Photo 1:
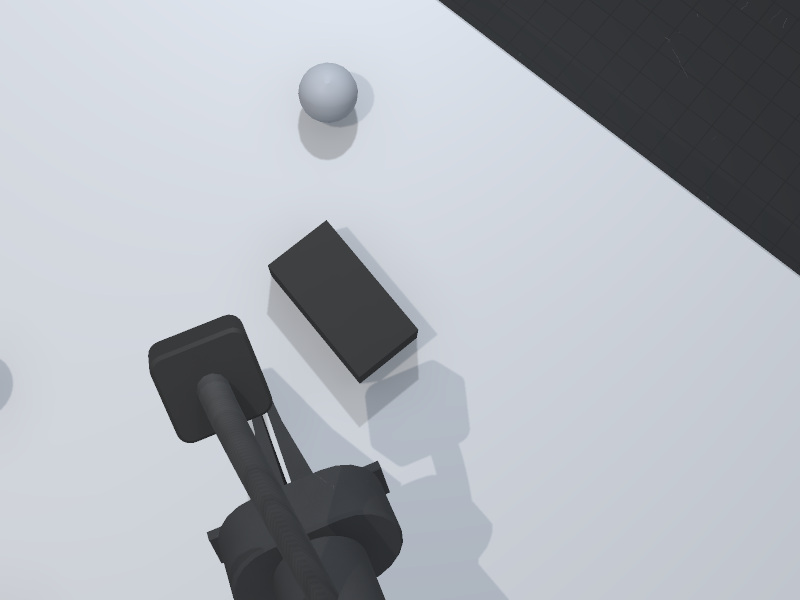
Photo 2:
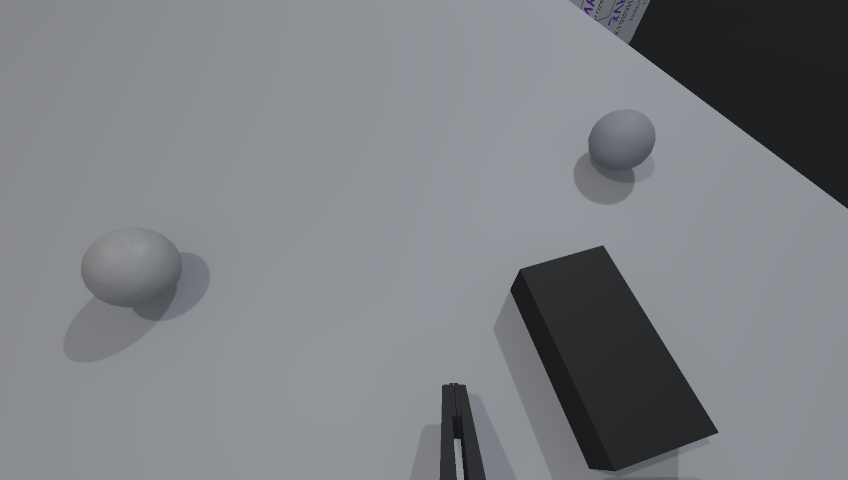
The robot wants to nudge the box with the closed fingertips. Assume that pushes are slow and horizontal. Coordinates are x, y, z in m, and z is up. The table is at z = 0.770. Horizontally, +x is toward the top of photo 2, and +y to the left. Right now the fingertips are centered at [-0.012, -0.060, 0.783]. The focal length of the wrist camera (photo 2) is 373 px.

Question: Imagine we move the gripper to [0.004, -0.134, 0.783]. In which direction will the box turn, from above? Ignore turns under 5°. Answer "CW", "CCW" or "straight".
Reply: CCW

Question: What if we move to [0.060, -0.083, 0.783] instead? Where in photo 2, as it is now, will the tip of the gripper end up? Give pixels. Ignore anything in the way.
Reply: [493, 248]

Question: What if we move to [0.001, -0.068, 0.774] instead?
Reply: [470, 367]

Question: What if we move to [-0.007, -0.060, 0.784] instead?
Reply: [453, 382]
